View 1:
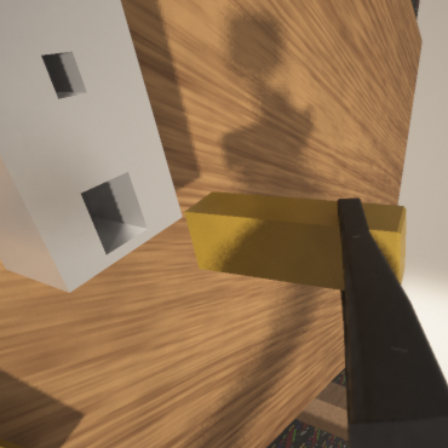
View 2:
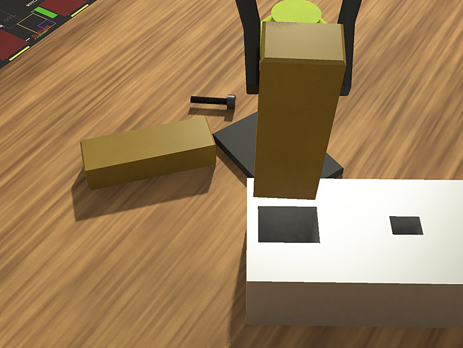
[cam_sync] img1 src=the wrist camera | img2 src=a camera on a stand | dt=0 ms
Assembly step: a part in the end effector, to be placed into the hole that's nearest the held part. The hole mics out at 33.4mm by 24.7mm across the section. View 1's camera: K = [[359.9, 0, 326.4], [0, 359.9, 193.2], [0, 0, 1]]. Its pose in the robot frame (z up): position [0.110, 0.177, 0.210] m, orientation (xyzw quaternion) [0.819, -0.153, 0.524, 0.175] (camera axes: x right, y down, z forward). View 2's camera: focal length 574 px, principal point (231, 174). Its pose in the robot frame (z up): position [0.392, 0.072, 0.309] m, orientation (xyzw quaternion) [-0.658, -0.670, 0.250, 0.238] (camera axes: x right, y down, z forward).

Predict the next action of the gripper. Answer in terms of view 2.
Tilt the part's rear end 6.4° to the far side, pivoting on its leading end. Shift the part 0.4 cm right and 0.8 cm to the far side. Then slide it straight in.
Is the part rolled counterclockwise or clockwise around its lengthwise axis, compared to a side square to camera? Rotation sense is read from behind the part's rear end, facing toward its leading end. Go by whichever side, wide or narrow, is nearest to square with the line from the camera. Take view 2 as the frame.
counterclockwise
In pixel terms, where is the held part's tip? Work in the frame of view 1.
(203, 229)
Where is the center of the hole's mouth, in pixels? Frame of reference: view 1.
(117, 212)
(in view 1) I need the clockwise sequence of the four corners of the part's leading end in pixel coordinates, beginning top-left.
(184, 212), (209, 194), (220, 243), (198, 264)
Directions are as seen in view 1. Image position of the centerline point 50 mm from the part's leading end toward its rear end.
(304, 240)
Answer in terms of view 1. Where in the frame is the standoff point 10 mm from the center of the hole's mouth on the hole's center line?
(131, 215)
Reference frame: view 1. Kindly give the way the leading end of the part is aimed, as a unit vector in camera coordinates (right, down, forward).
[-0.95, -0.07, 0.30]
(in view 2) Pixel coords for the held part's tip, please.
(284, 181)
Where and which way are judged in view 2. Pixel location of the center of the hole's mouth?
(288, 224)
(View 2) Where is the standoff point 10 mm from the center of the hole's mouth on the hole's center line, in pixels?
(289, 213)
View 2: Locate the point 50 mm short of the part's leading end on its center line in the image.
(293, 115)
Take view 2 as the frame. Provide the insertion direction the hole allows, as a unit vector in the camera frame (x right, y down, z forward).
[0.01, 0.65, 0.76]
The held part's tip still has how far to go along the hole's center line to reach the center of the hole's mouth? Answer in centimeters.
4.6 cm
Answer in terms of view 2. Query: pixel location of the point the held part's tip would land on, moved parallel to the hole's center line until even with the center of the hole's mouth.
(279, 235)
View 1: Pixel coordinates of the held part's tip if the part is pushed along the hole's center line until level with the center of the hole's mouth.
(133, 214)
